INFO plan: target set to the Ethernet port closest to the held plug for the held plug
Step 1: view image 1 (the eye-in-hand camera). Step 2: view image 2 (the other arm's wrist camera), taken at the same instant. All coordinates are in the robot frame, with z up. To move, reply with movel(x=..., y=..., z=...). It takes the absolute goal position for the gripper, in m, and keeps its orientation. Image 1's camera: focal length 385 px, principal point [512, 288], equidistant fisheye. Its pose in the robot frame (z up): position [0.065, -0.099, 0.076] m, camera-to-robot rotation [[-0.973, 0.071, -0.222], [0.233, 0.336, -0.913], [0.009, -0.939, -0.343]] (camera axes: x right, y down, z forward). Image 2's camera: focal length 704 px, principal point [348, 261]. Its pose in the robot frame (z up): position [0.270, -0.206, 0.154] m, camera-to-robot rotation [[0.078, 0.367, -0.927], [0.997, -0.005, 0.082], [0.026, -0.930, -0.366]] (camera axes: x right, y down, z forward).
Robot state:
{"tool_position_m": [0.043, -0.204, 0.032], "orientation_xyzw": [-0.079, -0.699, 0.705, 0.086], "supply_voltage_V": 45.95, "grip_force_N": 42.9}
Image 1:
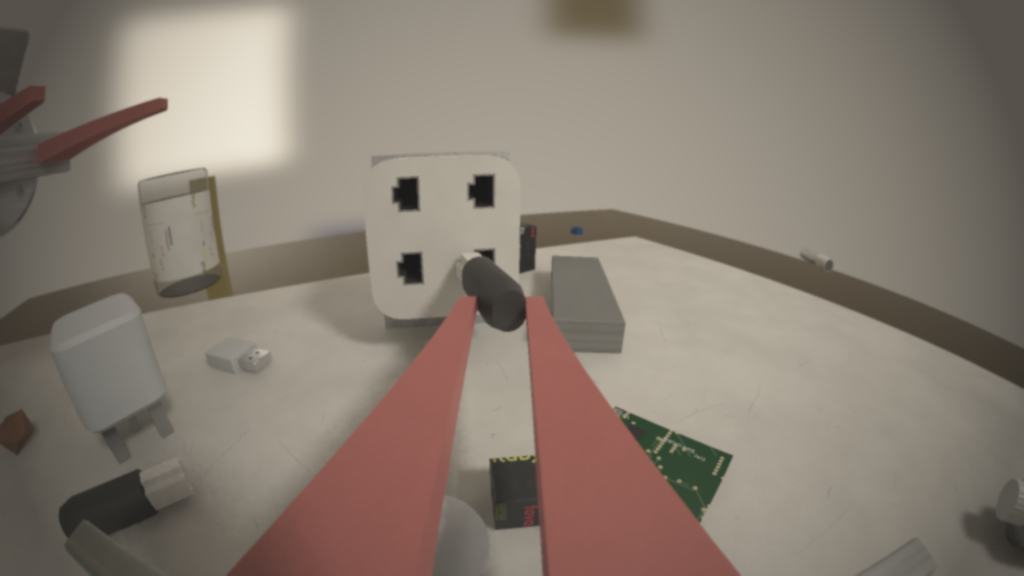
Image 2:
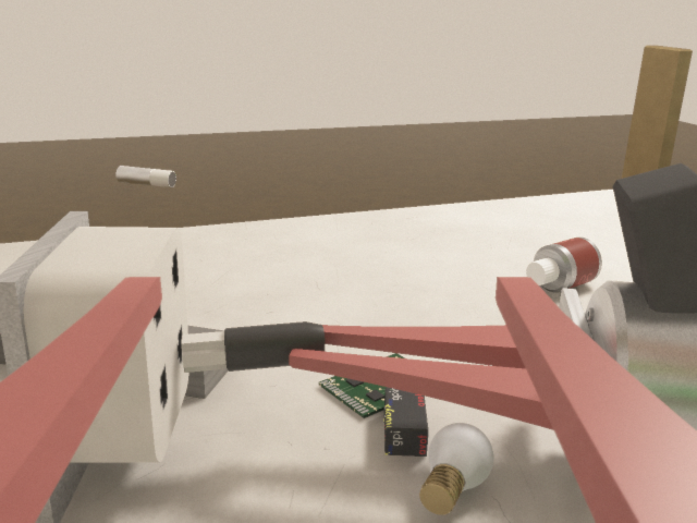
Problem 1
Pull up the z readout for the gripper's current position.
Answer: 0.032
